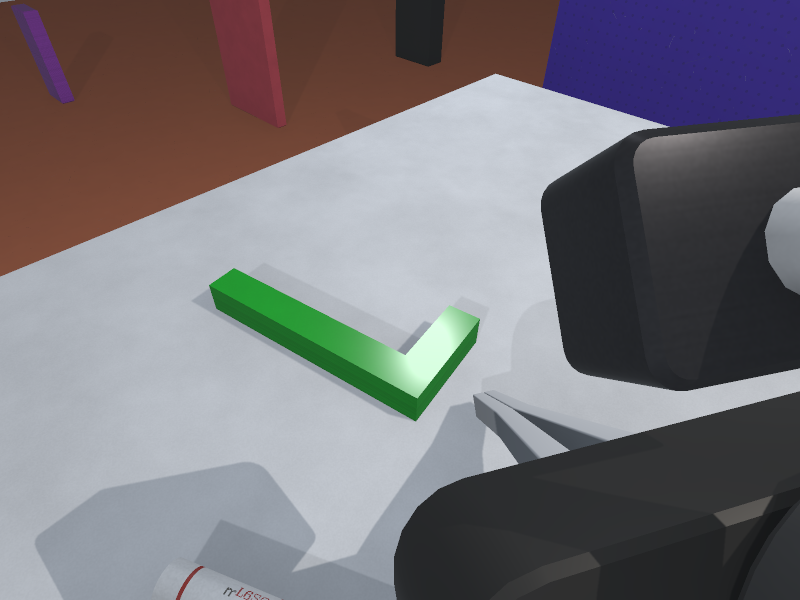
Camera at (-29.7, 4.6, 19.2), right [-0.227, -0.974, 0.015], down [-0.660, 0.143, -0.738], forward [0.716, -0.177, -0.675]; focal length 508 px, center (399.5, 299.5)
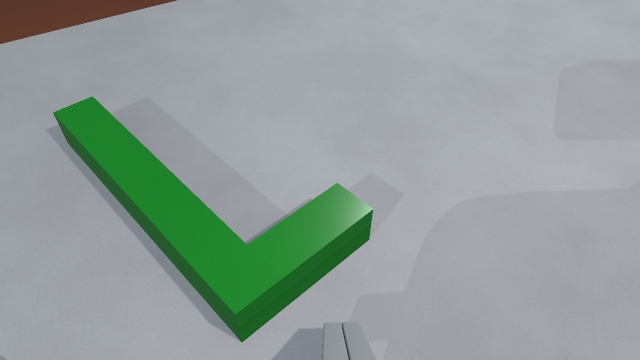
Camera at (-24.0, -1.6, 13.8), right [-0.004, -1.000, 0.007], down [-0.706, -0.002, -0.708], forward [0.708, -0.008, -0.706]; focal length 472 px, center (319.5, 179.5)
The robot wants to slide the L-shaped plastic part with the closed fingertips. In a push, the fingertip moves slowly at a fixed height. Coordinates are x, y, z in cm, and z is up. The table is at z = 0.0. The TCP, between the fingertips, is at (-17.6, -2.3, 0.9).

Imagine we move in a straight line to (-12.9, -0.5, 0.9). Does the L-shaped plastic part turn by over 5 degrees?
Yes.

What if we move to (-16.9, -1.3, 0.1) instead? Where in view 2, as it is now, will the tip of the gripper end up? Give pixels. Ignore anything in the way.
(308, 329)

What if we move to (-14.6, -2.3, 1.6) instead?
(339, 239)

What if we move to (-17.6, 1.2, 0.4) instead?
(223, 347)

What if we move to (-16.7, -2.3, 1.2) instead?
(340, 305)
